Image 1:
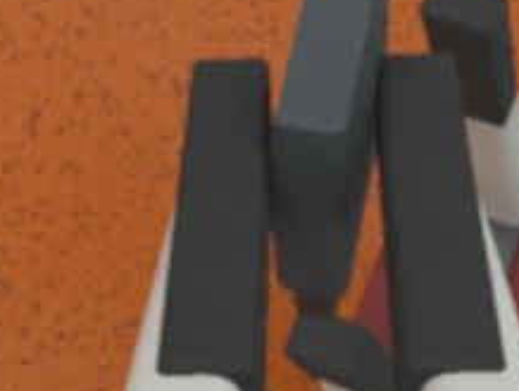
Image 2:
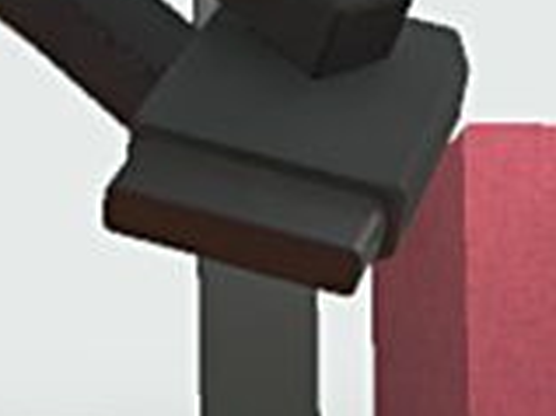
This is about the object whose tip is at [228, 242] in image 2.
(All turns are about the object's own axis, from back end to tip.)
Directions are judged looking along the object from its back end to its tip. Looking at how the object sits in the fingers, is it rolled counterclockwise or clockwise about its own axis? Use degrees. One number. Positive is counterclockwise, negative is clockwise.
-12

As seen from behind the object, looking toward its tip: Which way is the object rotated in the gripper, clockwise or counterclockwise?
Clockwise

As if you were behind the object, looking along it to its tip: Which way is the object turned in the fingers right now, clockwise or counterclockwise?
Clockwise

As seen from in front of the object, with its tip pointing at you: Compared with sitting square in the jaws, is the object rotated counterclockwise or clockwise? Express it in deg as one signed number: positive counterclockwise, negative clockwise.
+12

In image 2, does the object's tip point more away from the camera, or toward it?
Toward
